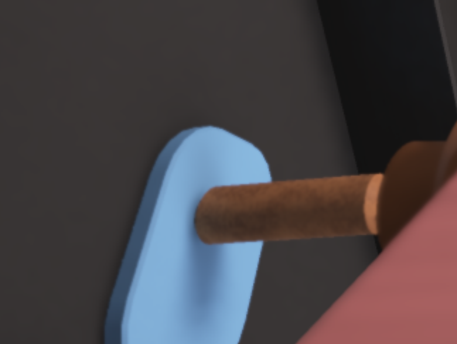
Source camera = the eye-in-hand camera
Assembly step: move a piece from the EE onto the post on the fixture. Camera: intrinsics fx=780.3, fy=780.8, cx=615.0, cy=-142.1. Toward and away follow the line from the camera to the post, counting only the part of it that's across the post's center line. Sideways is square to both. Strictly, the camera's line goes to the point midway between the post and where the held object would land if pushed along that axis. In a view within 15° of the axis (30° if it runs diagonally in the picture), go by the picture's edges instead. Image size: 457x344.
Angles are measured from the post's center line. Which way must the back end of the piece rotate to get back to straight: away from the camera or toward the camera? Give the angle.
Away from the camera, 9°
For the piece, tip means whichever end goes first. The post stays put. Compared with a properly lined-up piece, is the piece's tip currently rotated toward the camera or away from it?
The tip is rotated 9° away from the camera.
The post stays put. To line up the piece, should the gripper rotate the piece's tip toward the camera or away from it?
Rotate the tip 9° toward the camera.
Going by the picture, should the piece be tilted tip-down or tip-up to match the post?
tip-down
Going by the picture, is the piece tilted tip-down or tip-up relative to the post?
tip-up
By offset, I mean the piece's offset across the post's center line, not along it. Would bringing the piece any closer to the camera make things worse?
Yes
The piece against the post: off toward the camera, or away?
toward the camera
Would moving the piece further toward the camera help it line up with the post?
No
